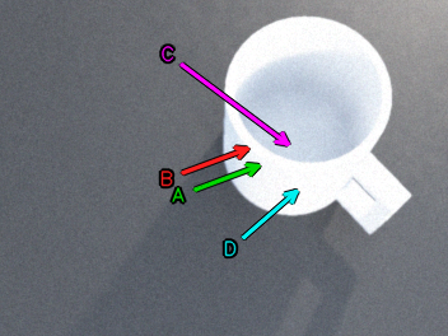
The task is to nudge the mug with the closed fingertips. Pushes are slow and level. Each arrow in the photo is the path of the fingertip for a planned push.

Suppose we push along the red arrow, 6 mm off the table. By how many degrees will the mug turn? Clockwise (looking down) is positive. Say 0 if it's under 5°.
7
